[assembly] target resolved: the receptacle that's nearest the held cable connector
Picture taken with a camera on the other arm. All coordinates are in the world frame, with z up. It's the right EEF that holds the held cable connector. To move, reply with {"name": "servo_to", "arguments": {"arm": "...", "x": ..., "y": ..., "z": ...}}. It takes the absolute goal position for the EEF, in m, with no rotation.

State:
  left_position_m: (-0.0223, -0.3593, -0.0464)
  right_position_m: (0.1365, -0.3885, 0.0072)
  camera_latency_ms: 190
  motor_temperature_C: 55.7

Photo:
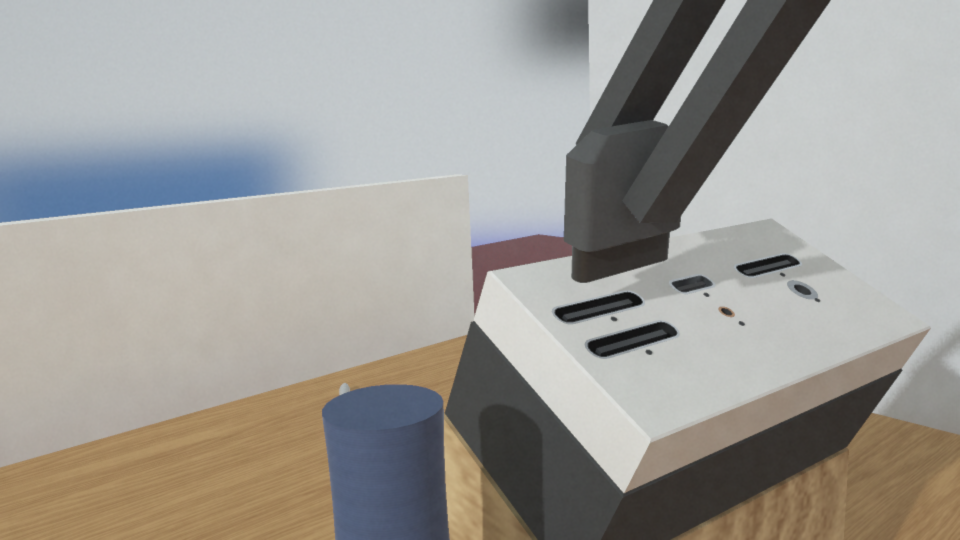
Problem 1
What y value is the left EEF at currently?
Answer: -0.3593
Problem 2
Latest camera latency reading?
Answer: 190 ms
